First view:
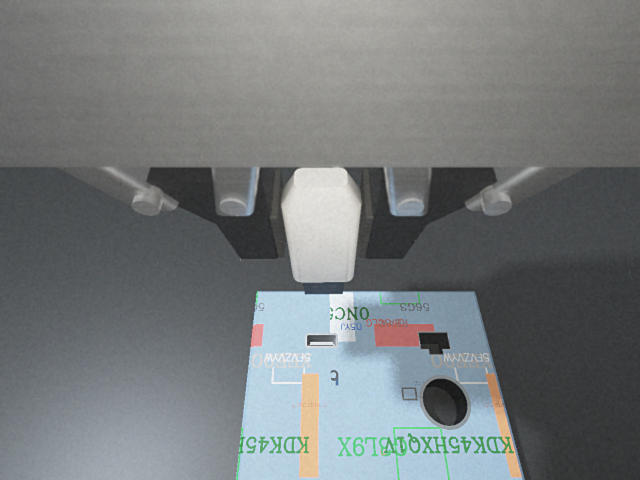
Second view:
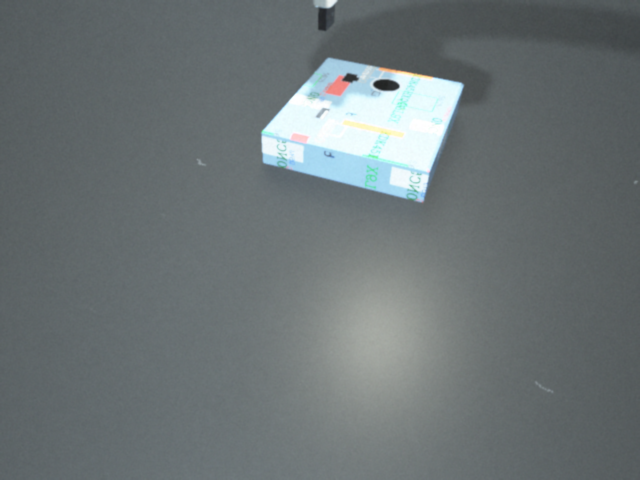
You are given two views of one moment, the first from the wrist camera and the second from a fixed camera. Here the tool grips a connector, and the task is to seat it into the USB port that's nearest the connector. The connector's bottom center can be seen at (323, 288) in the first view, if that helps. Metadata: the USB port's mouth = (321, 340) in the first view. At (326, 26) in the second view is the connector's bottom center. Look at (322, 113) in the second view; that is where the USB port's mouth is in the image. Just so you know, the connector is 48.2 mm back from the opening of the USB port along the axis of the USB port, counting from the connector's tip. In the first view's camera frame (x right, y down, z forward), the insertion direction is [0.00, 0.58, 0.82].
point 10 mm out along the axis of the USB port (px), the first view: (321, 332)
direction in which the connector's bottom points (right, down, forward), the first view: [0.02, 0.58, 0.82]
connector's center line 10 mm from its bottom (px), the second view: (326, 6)
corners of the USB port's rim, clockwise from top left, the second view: (322, 107), (330, 109), (322, 119), (314, 117)
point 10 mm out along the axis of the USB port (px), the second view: (323, 96)
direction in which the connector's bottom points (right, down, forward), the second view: [-0.02, 0.72, 0.69]
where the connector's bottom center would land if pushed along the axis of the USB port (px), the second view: (323, 112)
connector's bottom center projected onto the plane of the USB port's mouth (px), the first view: (323, 340)

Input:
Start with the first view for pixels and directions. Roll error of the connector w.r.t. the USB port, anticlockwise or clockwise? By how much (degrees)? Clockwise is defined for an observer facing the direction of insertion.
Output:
0°
